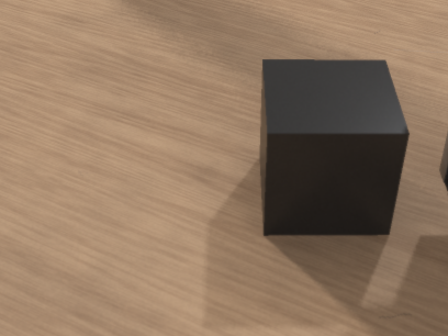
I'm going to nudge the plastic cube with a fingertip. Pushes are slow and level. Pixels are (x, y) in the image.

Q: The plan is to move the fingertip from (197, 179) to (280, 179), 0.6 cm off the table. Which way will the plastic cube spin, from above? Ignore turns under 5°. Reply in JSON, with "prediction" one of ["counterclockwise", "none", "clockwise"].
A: {"prediction": "none"}

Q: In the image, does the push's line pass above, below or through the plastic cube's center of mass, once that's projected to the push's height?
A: Through it
